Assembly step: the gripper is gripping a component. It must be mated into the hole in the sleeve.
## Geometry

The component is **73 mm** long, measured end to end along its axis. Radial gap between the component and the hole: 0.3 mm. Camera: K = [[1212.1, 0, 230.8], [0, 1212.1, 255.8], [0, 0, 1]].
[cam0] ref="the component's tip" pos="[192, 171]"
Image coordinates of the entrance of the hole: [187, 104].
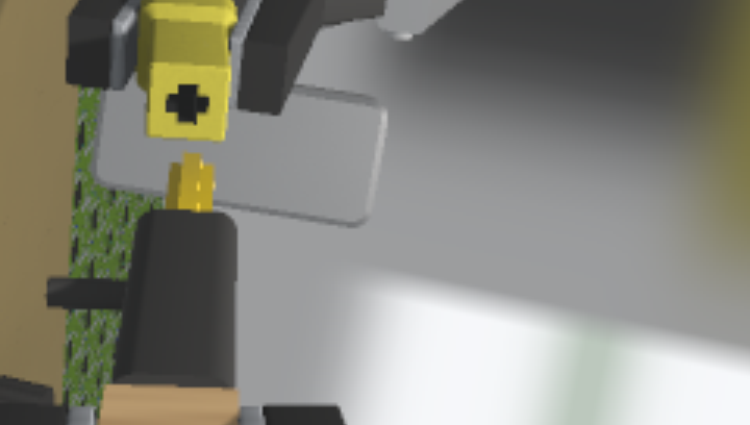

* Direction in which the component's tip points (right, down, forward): [0.01, -0.52, 0.86]
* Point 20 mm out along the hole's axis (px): [189, 180]
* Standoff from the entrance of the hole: 22.7 mm
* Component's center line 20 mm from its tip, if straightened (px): [195, 272]
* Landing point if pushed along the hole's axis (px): [189, 84]
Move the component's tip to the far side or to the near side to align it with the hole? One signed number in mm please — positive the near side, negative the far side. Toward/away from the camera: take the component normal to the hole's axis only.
-2.5
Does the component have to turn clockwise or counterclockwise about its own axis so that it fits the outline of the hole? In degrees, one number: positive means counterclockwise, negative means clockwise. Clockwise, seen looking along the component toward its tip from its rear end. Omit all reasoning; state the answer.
-3
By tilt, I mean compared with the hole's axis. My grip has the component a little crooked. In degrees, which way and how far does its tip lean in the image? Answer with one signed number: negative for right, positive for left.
-3°
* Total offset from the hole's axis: 2.5 mm
